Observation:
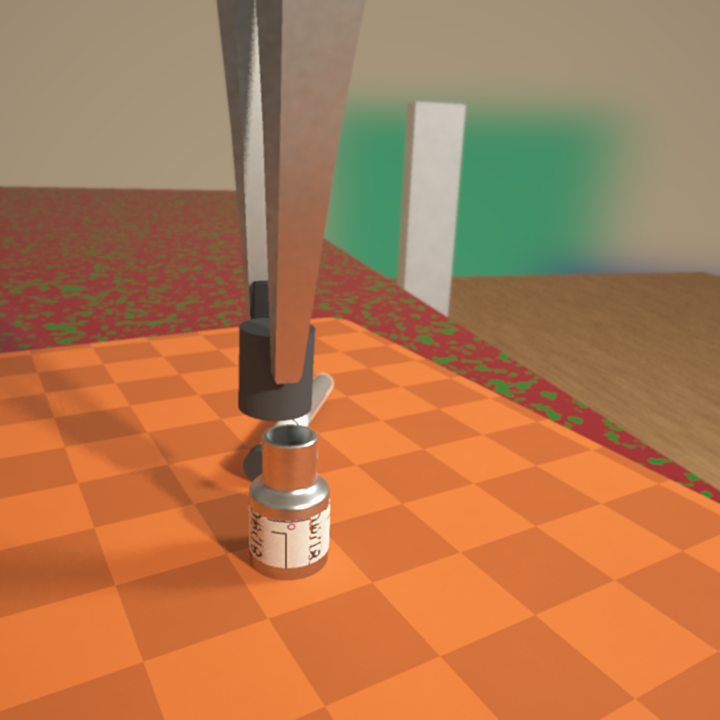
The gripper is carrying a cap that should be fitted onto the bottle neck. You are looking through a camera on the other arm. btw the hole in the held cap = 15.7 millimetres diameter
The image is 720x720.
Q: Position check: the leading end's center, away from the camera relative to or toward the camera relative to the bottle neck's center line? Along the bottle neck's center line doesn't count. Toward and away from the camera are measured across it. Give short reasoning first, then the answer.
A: Leading end at [275, 407], bottle neck at [290, 435]
Gap along the axis ≈ 6.6 mm
Pushed straight on, it lands at [275, 430]
Its miss has a component of 4.4 px away from the camera
Scale that way ≈ 1.61 px/mm
Offset = 4.4 / 1.61 = 2.7 mm
=> Away

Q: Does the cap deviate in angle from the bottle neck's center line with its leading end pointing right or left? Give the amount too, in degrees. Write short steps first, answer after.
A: Leading end at [275, 407]
10 mm back along its center line: [276, 371]
If it were straight, that would be at [274, 371]
The difference has a component of 1.2 px right
At about 3.92 px/mm, that's 1.2 / 3.92 = 0.3 mm
Its top leans asin(0.3 / 10) = 2° that way, so its leading end points left
=> Left, 2°

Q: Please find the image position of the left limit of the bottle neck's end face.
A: [262, 435]

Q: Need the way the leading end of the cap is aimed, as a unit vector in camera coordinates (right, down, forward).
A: [-0.07, 0.95, 0.30]

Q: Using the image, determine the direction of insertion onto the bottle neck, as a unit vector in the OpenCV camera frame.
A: [-0.04, 0.95, 0.32]

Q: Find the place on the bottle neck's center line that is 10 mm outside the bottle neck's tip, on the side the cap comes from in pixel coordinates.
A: [290, 399]

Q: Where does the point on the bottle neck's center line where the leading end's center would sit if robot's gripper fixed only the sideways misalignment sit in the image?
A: [290, 411]
